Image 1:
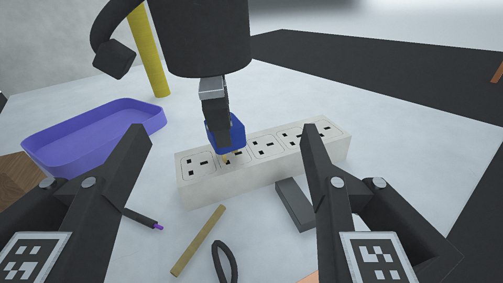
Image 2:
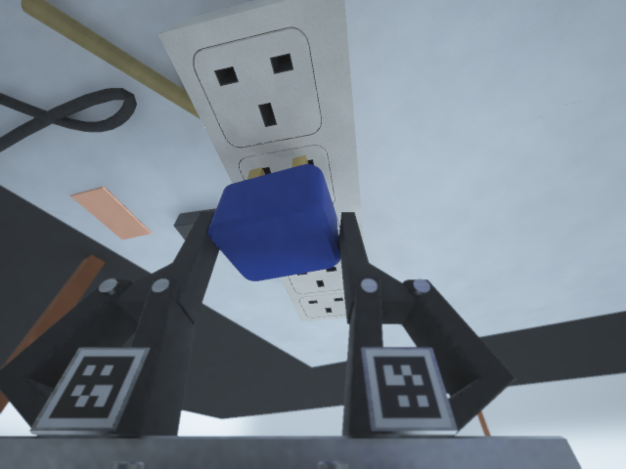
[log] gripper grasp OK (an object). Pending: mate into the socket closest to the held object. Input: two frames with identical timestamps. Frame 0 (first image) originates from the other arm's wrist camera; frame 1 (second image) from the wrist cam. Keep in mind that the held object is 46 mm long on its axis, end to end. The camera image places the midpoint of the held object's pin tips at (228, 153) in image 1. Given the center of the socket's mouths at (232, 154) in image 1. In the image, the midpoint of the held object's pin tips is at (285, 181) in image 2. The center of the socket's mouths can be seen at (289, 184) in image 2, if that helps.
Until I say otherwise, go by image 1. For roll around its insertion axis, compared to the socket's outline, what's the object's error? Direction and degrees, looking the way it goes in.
Counterclockwise 5.9°
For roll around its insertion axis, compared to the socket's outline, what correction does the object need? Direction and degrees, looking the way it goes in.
Clockwise 5.9°
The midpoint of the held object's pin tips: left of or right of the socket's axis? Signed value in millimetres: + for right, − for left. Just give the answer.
-4.3
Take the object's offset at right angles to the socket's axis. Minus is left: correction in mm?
4.3 mm
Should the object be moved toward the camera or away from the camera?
away from the camera
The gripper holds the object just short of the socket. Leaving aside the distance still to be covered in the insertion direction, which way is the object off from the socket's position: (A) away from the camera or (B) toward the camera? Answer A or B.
B
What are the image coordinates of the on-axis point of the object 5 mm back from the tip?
(228, 150)
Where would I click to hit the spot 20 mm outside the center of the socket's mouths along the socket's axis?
(230, 142)
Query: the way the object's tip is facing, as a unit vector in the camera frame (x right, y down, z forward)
[0.08, 0.80, 0.59]
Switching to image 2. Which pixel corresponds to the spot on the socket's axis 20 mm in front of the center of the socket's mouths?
(286, 209)
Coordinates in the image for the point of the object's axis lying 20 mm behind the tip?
(282, 207)
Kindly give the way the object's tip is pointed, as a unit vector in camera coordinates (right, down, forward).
[0.00, -0.72, 0.69]
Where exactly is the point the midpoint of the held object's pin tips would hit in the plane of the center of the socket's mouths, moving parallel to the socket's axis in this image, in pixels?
(286, 177)
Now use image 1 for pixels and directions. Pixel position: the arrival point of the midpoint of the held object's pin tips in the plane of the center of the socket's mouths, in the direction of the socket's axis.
(229, 156)
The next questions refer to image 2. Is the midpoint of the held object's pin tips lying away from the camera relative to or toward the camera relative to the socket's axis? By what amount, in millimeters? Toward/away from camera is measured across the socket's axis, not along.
4.0 mm toward
